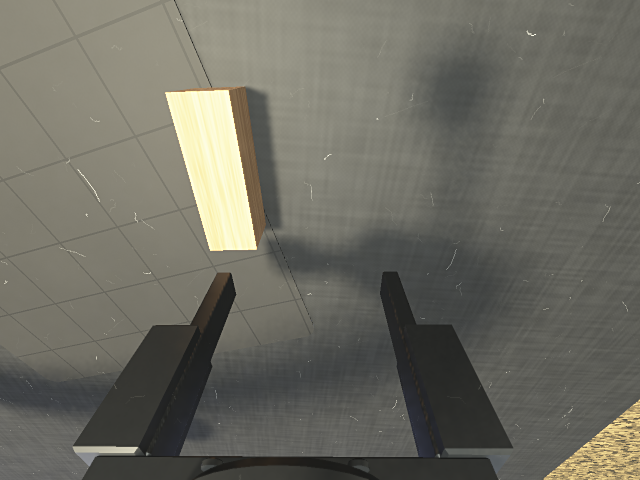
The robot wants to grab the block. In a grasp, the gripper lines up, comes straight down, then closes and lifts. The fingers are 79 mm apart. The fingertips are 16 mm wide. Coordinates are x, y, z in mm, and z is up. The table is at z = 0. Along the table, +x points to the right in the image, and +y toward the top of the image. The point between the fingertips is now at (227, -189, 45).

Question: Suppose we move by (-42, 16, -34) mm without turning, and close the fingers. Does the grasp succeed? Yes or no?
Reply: Yes

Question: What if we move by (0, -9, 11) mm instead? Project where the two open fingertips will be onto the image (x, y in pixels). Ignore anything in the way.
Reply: (231, 309) and (382, 308)

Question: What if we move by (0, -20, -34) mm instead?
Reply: (252, 272) and (368, 271)
